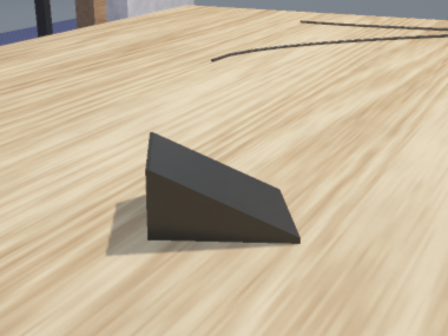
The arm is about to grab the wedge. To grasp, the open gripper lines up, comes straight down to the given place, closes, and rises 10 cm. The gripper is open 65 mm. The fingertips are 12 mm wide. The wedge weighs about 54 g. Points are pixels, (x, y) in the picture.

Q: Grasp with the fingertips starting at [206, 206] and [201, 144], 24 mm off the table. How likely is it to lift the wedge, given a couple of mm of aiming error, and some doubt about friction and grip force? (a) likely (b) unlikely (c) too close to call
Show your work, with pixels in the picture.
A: Way in: clear.
The fingers overlap it by 2 mm from their tips.
Width at the pads: 43 mm
Once gripped, the pads press on it head-on.
Weight: about 54 g
Center of mass: [198, 193], 2 mm horizontally from the middle of where it's gripped
The pads can hold that.
Answer: a
